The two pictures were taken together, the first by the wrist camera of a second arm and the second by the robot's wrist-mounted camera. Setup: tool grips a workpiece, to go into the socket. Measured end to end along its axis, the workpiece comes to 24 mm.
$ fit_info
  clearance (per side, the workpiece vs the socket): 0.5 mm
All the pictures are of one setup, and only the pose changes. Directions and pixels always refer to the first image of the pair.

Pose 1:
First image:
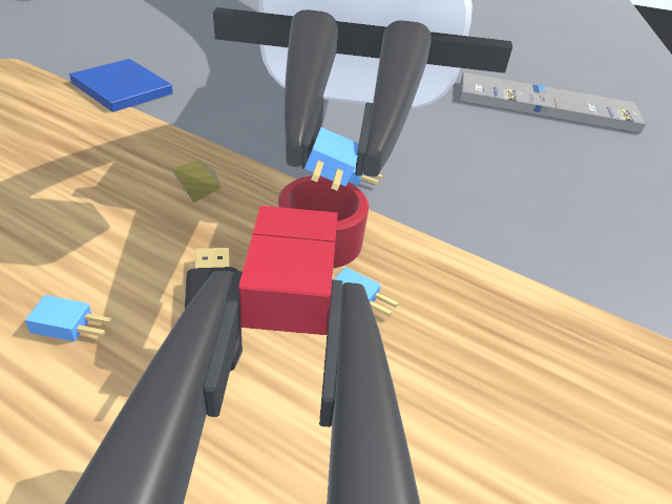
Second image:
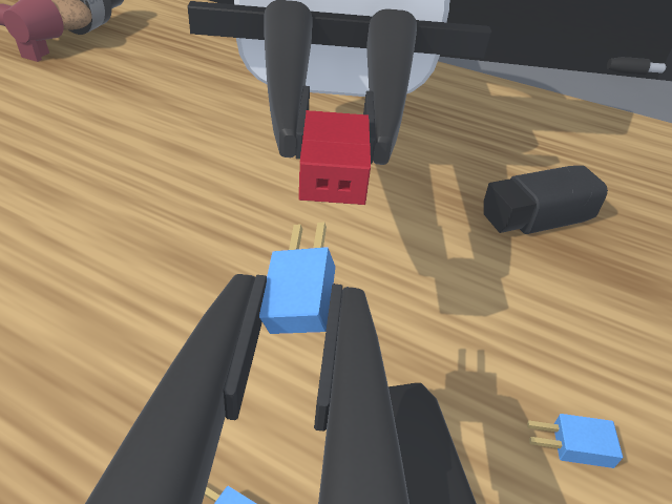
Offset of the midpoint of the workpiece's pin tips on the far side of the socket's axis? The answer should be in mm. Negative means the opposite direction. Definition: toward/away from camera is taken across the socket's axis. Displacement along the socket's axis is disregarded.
-1.4
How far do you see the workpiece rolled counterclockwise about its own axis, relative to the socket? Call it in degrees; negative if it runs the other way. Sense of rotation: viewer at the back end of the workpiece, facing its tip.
+17
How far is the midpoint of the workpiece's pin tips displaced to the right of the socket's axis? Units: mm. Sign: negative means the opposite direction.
+4.4
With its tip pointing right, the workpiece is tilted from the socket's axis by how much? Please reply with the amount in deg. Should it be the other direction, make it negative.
-4
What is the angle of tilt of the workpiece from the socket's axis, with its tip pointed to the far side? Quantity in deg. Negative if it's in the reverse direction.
-8
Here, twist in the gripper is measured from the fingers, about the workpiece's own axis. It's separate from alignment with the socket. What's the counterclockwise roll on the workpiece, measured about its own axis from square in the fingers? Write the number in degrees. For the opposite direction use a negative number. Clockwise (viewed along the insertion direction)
+17
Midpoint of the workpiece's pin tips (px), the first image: (325, 182)
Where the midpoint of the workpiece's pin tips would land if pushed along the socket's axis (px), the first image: (320, 226)
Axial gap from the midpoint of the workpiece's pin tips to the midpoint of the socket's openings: 16.3 mm

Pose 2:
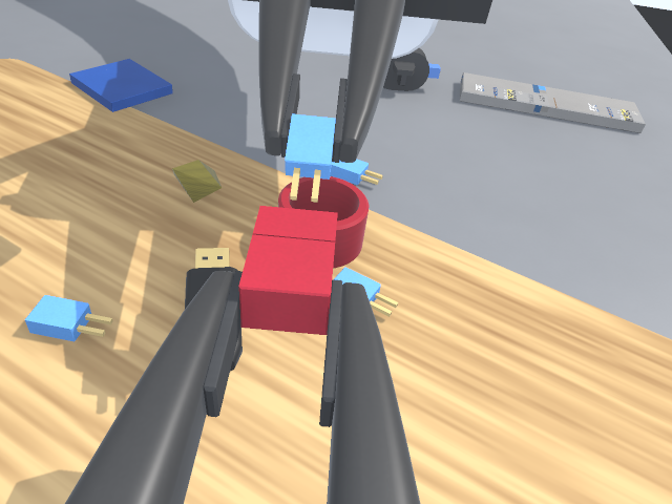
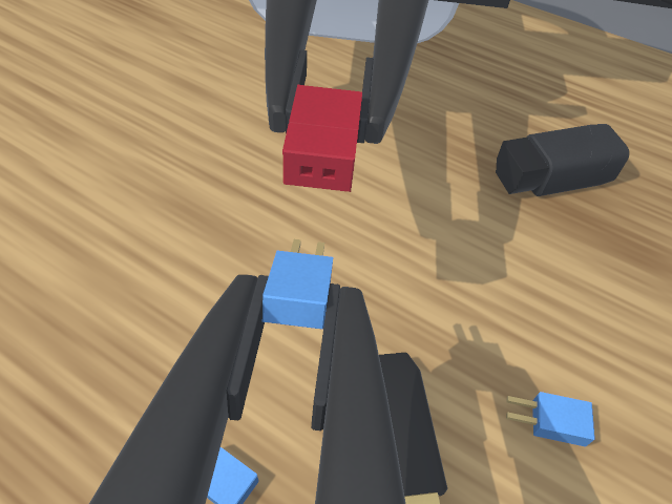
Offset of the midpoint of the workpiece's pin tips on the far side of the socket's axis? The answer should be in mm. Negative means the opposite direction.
+4.6
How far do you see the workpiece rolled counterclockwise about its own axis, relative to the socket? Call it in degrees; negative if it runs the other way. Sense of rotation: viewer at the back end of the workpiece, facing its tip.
0
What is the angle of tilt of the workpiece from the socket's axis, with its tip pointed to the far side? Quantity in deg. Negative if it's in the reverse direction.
+20
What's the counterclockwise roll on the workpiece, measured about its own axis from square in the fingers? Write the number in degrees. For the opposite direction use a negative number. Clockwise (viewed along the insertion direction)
0
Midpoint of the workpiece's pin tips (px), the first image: (303, 199)
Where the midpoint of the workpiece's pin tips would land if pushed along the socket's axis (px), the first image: (296, 244)
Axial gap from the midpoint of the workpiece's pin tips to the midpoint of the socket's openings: 16.8 mm

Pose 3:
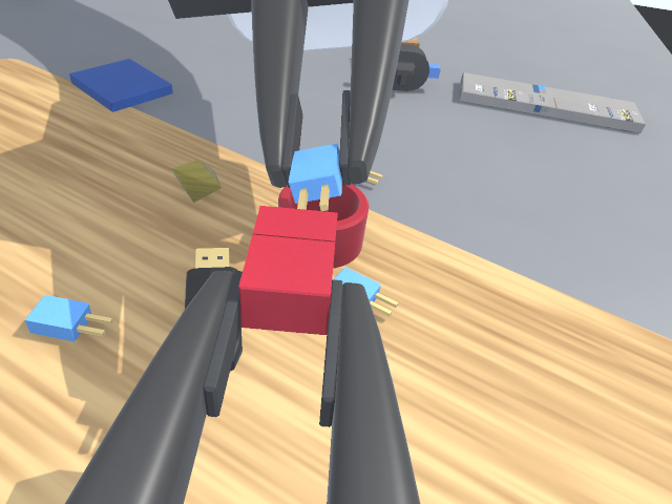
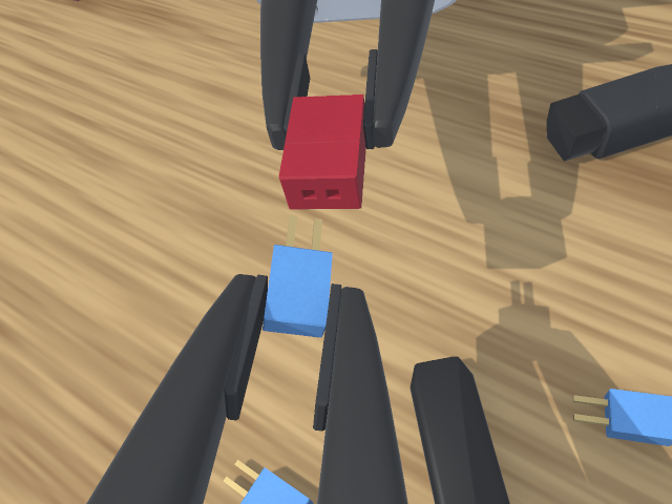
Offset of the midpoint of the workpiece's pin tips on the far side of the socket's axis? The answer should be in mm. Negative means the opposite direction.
-0.5
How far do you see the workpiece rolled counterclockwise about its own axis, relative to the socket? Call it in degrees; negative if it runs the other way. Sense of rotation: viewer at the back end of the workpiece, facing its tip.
-17
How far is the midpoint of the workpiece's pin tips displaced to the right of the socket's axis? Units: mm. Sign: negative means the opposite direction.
+2.4
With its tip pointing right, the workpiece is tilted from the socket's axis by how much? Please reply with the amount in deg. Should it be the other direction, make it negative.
+1
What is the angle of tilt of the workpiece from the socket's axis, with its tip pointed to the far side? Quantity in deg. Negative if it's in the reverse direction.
-3
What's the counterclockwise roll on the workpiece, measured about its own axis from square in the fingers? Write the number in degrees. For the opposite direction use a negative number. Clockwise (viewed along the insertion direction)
-7
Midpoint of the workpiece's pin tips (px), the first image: (312, 209)
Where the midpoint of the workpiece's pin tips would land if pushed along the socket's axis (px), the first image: (309, 228)
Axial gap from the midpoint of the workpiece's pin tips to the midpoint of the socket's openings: 6.5 mm
